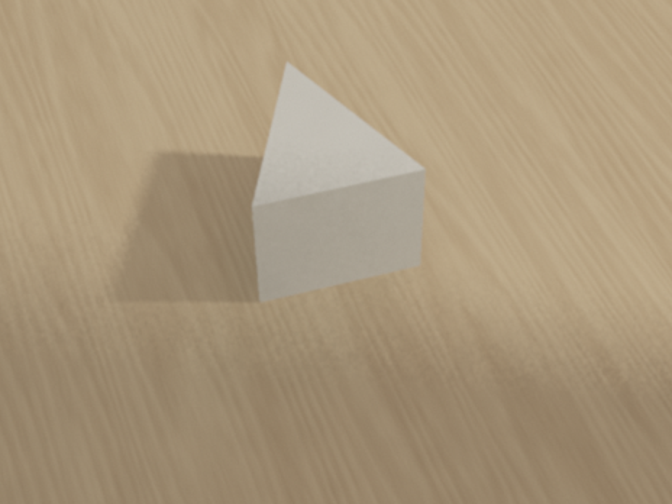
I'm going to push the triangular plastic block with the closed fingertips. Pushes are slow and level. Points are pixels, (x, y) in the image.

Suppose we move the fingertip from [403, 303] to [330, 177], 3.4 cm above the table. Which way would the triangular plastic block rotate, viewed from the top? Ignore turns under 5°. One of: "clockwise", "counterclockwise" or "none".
none

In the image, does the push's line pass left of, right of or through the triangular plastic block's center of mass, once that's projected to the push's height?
Through it

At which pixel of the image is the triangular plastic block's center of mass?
[322, 193]

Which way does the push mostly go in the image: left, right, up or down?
up
